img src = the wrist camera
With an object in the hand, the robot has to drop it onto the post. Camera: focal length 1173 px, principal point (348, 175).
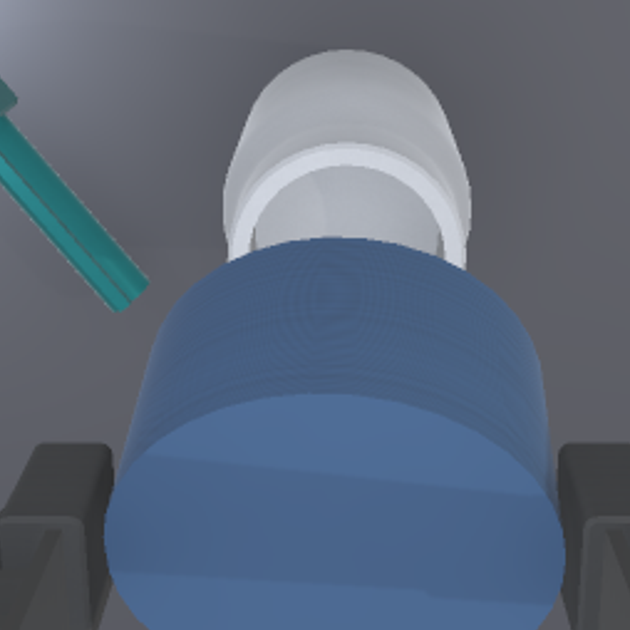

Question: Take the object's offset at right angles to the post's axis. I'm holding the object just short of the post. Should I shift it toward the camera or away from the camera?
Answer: I should shift it away from the camera.

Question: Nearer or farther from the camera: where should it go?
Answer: farther

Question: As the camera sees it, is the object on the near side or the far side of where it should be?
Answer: the near side

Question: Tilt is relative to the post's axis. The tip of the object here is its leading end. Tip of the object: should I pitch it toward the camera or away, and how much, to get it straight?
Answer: Away, 17.7°

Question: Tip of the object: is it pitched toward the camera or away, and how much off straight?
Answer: Toward, 17.7°

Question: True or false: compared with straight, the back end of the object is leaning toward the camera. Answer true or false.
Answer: false

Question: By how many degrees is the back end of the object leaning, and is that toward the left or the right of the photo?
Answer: 2.6°, toward the left.

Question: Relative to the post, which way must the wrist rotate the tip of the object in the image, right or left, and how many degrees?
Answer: Left, 2.6 degrees
